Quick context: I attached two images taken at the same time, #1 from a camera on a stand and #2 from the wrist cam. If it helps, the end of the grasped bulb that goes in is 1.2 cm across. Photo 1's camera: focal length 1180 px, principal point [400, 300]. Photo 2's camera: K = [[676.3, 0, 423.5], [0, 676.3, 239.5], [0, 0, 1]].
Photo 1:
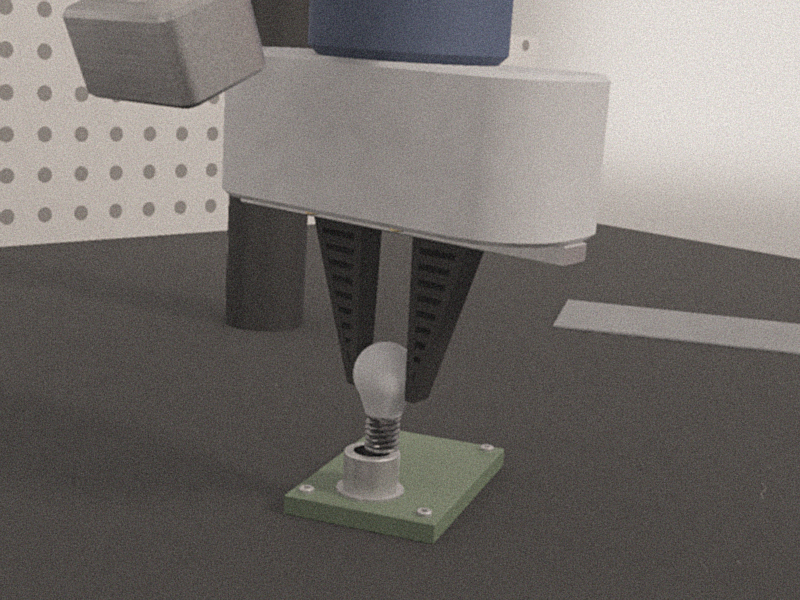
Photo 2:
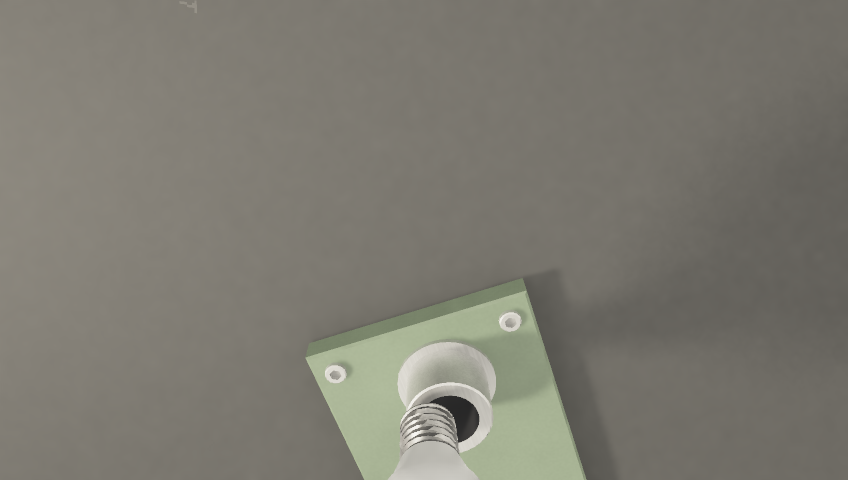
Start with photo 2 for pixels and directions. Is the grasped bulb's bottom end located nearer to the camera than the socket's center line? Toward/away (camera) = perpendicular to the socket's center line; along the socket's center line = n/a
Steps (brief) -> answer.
Photo 2: leading end at [427, 424], socket at [449, 420]
Photo 1: leading end at [381, 448], socket at [372, 450]
Let g be the gap along the axis, d the offset away from photo 2's camera, and s the offset to the right in photo 2
s ≈ -4.7 mm
In photo 2 it looks 0.4 mm out along the axis: 0.62 g + 0.79 d + 0.02 s = 0.4
In photo 1 it looks 1.0 mm out along the axis: 0.94 g + 0.26 d + 0.2 s = 1.0
Solving: g = 2.4 mm, d = -1.3 mm
So: yes

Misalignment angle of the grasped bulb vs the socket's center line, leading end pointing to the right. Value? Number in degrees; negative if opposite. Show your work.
Leading end at [427, 424]
10 mm back along its center line: [429, 457]
If it were straight, that would be at [428, 456]
The difference has a component of 1.3 px to the right
At about 5.09 px/mm, that's 1.3 / 5.09 = 0.3 mm
Its tail end leans asin(0.3 / 10) = 2° that way, so its leading end points to the left
So: -2
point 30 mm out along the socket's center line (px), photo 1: [377, 364]
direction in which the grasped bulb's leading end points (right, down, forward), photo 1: [-0.06, 0.98, 0.17]
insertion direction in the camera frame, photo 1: [-0.06, 0.98, 0.20]
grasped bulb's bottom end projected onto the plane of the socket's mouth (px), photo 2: [427, 417]
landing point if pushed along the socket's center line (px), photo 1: [381, 454]
